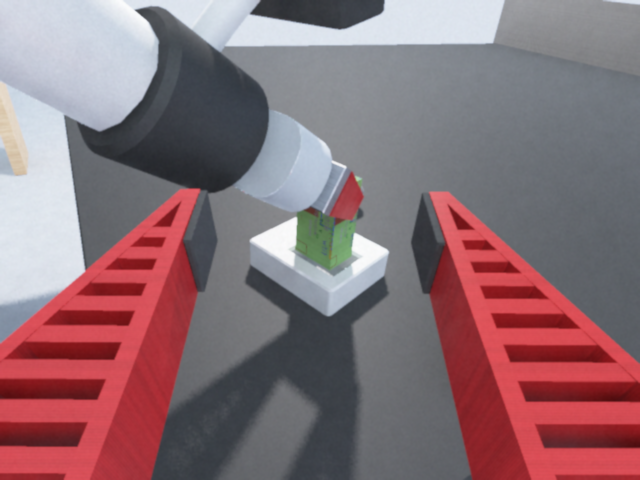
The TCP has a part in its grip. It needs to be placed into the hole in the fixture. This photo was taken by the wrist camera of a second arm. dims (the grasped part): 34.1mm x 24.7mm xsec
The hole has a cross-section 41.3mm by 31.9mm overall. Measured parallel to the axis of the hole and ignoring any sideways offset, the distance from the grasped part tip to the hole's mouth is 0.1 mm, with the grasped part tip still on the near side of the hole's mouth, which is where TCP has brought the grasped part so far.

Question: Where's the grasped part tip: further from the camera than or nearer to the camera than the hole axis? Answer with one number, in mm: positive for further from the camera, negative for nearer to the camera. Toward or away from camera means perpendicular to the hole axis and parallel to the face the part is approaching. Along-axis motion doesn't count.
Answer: -0.8
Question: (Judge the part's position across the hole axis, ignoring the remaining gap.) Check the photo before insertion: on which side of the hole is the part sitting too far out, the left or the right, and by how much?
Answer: The left, 1.7 mm
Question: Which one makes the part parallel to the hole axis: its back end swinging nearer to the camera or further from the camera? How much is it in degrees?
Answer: 0 degrees
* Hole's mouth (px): (325, 252)
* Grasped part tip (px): (323, 253)
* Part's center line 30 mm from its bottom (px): (326, 218)
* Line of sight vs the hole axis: 55 degrees
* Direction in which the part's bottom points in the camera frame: [-0.07, 0.83, 0.55]
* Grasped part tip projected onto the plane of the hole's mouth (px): (323, 253)
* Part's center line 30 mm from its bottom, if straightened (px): (326, 218)
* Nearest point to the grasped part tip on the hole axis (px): (325, 252)
